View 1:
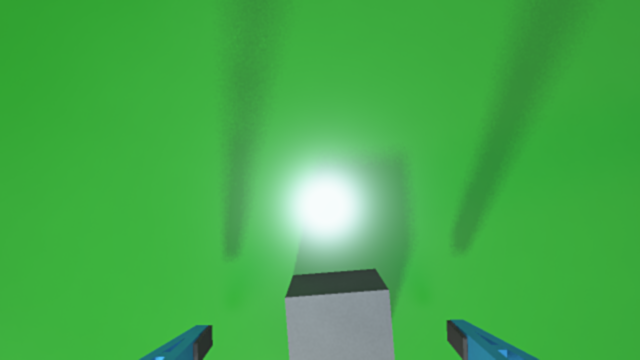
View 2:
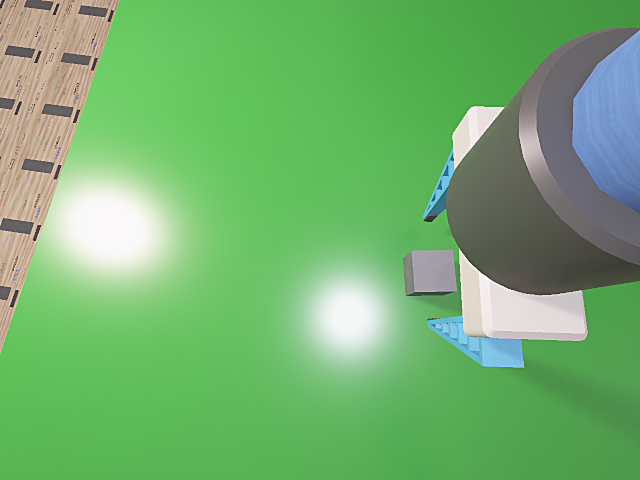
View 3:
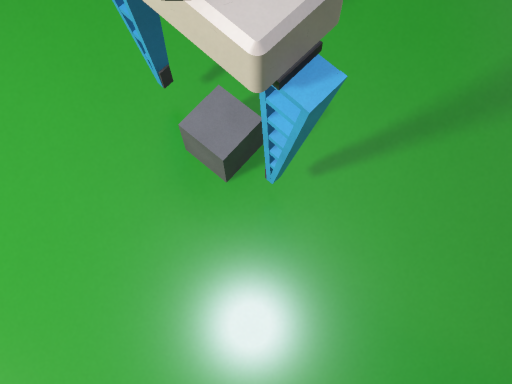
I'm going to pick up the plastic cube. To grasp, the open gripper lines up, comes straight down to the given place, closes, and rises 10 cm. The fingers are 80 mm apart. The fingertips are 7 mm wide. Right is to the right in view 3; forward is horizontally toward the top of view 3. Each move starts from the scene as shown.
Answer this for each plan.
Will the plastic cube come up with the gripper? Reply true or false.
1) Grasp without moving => true
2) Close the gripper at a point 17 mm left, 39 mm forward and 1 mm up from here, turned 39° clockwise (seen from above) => false
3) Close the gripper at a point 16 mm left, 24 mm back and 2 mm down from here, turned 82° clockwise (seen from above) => false
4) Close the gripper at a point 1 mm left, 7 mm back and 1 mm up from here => true
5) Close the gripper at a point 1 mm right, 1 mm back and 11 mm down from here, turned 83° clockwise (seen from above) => true
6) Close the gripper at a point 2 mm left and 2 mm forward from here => true
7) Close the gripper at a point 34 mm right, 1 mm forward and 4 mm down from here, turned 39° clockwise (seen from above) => false
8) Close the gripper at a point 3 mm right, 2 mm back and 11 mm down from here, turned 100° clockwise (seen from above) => true
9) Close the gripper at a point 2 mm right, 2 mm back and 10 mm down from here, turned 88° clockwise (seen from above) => true
